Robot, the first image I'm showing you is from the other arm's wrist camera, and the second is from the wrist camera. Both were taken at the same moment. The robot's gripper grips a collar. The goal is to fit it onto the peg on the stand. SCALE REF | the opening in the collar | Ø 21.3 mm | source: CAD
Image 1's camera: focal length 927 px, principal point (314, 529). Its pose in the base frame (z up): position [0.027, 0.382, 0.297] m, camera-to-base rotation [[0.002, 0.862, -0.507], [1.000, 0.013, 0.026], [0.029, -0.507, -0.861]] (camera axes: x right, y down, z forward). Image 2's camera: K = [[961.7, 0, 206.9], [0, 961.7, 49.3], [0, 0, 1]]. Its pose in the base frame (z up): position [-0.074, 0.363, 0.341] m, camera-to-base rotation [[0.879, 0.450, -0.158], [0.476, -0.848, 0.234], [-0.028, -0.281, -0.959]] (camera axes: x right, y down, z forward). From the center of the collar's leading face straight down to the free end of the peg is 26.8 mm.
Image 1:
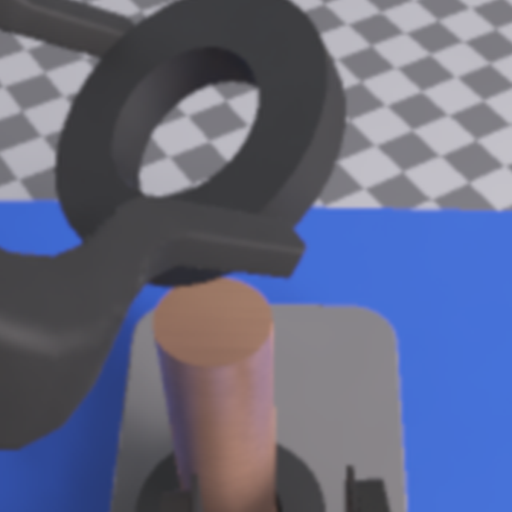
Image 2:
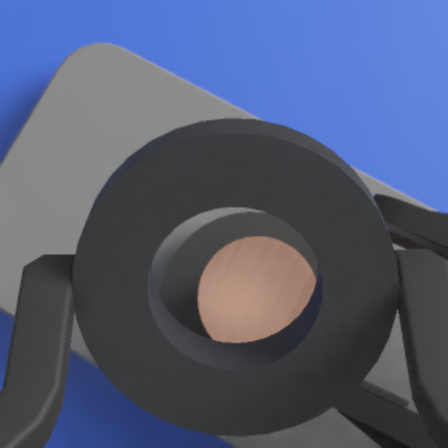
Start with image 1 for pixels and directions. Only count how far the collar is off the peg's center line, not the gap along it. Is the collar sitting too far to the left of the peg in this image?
No
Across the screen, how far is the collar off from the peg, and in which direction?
1.4 mm to the right
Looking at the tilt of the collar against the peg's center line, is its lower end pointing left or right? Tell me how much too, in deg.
Right, 26.0°
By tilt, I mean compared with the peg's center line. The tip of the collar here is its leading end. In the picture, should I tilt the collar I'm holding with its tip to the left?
Yes
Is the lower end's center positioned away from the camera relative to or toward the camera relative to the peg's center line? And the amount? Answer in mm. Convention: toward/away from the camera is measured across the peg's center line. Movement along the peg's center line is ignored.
Away, 4.4 mm
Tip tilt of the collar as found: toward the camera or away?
As found, the tip is tilted 11.2° away from the camera.
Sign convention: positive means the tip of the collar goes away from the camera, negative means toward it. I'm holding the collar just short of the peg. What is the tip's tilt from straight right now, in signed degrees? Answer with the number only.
11.2
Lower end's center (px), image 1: (208, 152)
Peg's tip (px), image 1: (212, 320)
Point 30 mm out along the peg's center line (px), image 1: (197, 154)
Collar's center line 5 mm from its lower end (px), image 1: (189, 128)
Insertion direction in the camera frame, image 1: [-0.03, 0.51, 0.86]
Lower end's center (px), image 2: (234, 266)
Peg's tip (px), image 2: (258, 297)
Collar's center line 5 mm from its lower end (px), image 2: (234, 284)
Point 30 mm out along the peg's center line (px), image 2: (263, 289)
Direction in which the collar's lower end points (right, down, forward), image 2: [0.02, -0.21, 0.98]
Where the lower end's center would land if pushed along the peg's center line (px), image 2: (234, 277)
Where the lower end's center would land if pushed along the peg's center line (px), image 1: (220, 298)
